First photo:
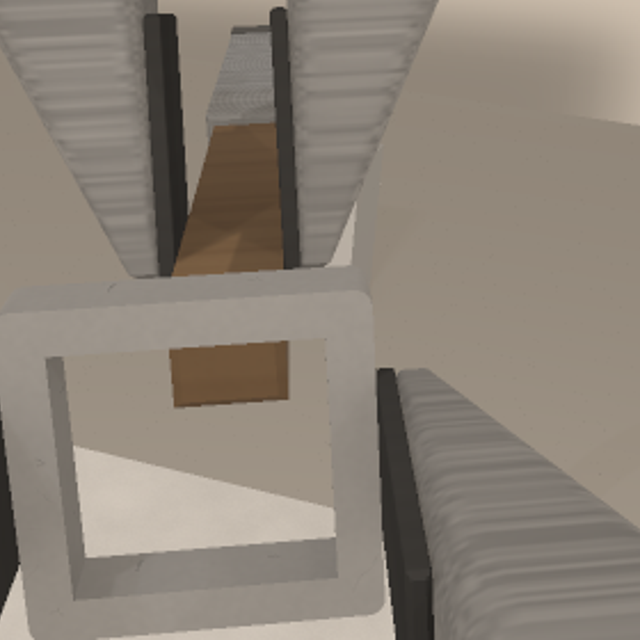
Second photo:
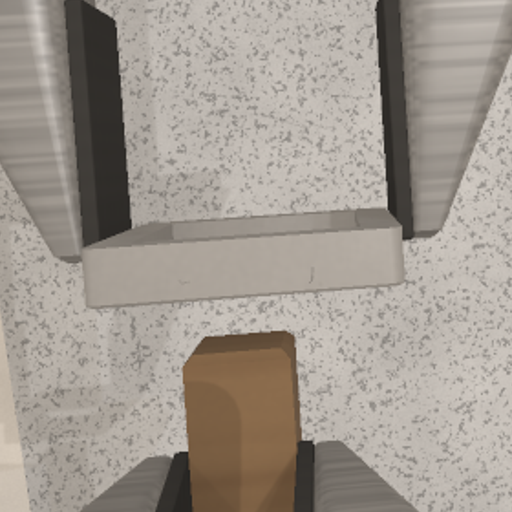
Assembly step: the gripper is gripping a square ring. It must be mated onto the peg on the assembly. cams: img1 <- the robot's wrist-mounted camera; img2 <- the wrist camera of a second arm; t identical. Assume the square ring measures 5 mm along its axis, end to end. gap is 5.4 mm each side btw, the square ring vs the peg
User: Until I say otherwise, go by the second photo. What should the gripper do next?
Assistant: It's lined up and straight, so guide it straight on.

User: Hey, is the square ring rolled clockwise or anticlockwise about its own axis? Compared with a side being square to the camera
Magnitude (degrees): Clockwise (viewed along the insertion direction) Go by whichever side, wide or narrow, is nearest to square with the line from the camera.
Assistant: clockwise, 5°
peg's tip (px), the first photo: (227, 356)
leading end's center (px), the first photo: (202, 435)
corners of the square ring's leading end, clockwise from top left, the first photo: (6, 286), (367, 262), (380, 571), (45, 600)
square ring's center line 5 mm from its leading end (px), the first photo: (197, 470)
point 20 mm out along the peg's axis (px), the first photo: (209, 489)
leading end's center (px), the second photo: (259, 275)
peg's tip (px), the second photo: (241, 342)
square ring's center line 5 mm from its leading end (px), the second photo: (256, 227)
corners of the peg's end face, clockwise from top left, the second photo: (205, 336), (285, 330), (280, 347), (192, 355)
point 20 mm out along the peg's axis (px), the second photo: (227, 140)
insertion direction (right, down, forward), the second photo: [0.06, 1.00, 0.04]
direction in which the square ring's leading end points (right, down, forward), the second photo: [0.06, 1.00, 0.04]
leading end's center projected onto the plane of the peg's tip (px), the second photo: (263, 332)
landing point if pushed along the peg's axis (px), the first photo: (208, 399)
